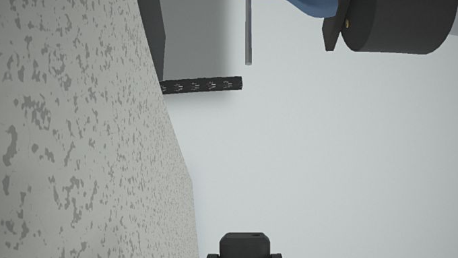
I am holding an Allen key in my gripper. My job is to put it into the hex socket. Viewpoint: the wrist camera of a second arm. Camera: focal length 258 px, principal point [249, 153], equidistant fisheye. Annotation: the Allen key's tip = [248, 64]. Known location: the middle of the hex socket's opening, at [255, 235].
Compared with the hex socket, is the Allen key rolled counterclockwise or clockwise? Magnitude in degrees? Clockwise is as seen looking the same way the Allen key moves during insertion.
Can't tell exactly from this view: somewhere between 23° clockwise and 37° counterclockwise. I'd look again from closer, or from another side.

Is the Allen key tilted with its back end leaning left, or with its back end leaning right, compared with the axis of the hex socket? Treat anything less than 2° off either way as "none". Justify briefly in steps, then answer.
Tip at [248, 64]
30 mm back along its center line: [248, 9]
If it were straight, that would be at [248, 8]
The difference has a component of 0.4 px right
At about 2.17 px/mm, that's 0.4 / 2.17 = 0.2 mm
Its back end leans asin(0.2 / 30) = 0° that way
Answer: none

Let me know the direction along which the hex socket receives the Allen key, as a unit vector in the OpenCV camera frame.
[0.01, 0.99, -0.12]

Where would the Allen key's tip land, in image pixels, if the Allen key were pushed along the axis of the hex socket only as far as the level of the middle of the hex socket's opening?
[250, 235]
